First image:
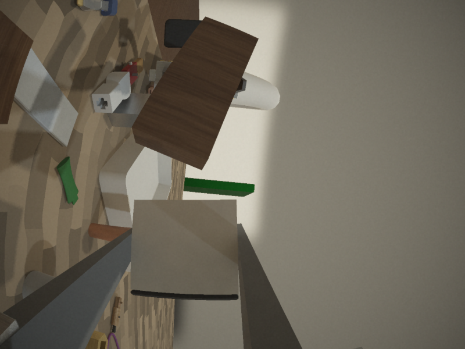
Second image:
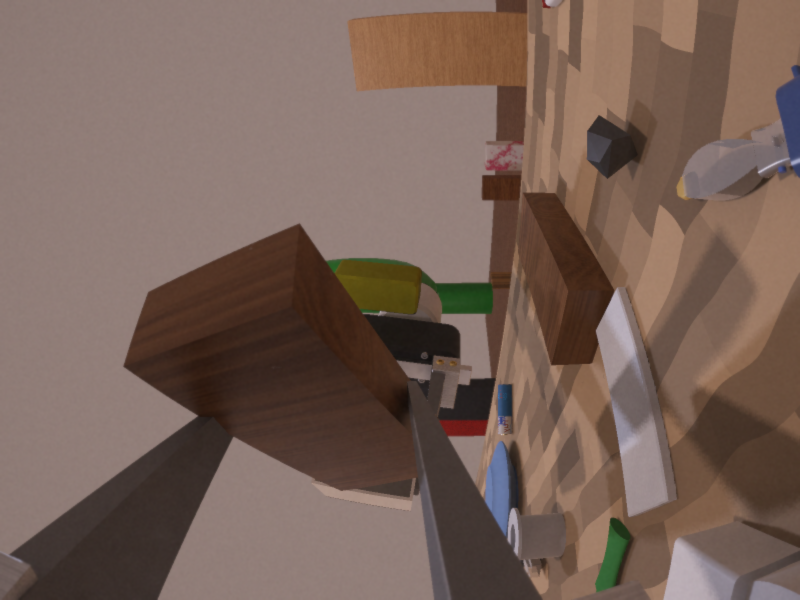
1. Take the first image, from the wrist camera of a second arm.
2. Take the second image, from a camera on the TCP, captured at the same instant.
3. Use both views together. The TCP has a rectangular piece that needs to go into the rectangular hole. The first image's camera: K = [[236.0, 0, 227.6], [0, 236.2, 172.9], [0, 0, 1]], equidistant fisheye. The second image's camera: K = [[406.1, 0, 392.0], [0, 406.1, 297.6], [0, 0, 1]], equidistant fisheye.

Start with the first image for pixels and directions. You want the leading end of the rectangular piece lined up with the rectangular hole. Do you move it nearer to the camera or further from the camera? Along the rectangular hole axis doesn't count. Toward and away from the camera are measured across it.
nearer

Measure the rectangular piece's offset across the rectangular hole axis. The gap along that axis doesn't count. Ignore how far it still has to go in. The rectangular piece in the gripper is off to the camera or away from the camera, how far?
Away from the camera, 3 mm.

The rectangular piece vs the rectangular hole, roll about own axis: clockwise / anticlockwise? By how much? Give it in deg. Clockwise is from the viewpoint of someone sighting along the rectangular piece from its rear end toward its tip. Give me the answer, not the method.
anticlockwise, 16.1°

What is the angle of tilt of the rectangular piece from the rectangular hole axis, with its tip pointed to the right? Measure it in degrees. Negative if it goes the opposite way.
-18.8

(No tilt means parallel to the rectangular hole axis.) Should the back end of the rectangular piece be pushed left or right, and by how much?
Left, 18.8°
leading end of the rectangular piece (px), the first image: [168, 150]
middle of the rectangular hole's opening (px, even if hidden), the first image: [188, 205]
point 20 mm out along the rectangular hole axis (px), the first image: [189, 166]
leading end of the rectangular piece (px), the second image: [389, 456]
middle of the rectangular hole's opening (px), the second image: [365, 467]
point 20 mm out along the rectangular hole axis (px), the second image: [361, 456]
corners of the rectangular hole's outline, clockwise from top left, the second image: [325, 437], [416, 452], [409, 497], [314, 480]
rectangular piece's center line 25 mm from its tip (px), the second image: [362, 435]
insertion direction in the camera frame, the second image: [0.02, 0.59, 0.80]
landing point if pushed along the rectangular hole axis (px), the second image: [391, 472]
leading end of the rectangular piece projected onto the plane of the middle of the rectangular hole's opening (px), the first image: [164, 206]
